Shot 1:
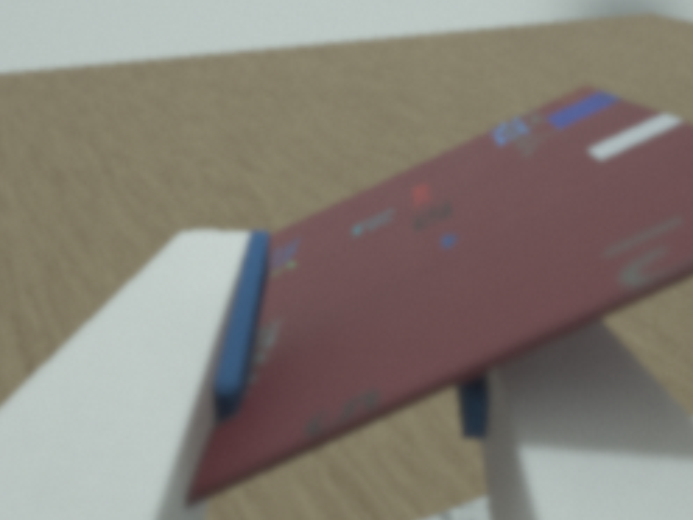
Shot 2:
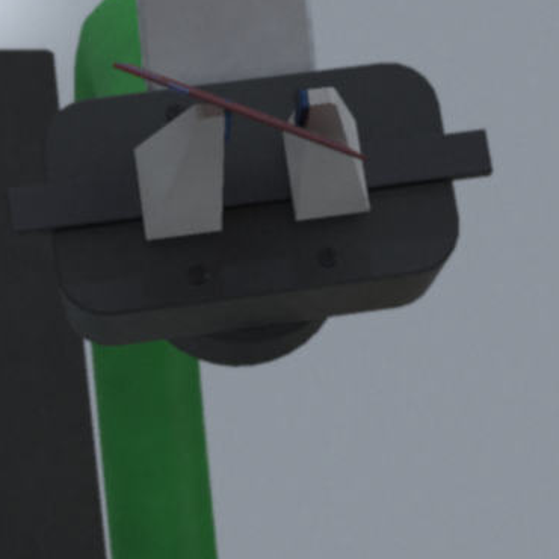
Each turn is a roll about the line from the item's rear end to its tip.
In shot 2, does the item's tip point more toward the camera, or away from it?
Toward
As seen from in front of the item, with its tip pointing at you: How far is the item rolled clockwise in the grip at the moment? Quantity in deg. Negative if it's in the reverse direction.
28
